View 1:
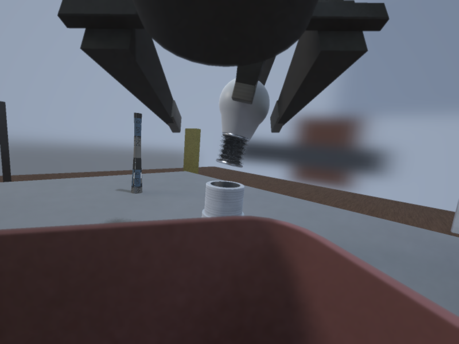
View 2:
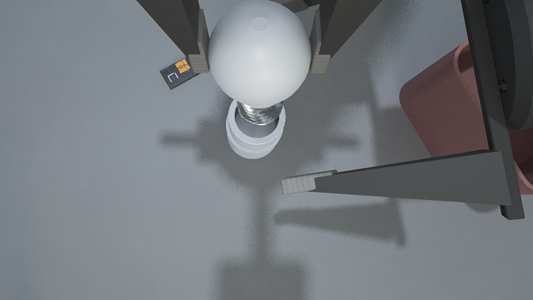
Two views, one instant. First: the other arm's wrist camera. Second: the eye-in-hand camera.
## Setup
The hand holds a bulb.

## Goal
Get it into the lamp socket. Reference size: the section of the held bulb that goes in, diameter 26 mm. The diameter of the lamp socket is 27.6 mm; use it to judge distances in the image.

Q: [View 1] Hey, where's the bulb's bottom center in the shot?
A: (229, 164)
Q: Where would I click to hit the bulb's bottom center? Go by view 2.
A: (259, 105)
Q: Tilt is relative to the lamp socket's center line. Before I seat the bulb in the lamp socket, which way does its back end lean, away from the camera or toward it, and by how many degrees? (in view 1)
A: Away from the camera, by 2 degrees.
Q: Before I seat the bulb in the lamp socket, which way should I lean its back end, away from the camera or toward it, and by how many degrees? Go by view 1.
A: Toward the camera, by 2 degrees.
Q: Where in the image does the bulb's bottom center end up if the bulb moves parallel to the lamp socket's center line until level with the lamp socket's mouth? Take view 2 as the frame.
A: (257, 112)
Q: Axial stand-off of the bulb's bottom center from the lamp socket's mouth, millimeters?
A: 18.8 mm
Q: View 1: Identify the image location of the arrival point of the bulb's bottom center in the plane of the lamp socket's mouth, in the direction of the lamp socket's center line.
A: (227, 184)
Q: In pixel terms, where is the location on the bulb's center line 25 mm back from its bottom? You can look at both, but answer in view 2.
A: (259, 85)
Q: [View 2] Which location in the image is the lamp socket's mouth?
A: (257, 115)
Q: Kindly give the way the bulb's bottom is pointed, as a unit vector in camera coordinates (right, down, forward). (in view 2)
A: [-0.02, 0.29, 0.96]
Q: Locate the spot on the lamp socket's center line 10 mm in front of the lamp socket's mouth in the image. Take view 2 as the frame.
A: (258, 112)
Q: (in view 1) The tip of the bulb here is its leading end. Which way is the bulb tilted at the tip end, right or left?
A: Left
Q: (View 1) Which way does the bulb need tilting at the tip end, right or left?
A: Right
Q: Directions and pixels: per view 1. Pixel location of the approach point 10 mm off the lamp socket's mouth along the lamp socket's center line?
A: (226, 173)
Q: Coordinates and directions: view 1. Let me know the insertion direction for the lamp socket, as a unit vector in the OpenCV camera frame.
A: [-0.08, 0.99, 0.14]
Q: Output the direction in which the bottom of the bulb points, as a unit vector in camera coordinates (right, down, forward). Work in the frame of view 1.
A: [-0.24, 0.97, 0.10]
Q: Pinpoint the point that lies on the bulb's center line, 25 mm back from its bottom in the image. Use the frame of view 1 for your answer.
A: (235, 137)
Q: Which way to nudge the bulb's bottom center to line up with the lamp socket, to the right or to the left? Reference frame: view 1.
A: left
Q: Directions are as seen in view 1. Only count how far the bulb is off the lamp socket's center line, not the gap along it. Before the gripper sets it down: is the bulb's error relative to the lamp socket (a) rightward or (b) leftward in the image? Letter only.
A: a
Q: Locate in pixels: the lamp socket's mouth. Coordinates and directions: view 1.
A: (225, 184)
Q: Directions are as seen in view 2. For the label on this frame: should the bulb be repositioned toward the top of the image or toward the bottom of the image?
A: Bottom
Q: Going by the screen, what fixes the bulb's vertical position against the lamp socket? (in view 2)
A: Bring it lower
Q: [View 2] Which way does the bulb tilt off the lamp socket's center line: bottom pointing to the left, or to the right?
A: right
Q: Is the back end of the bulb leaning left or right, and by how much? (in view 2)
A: Left, 4°
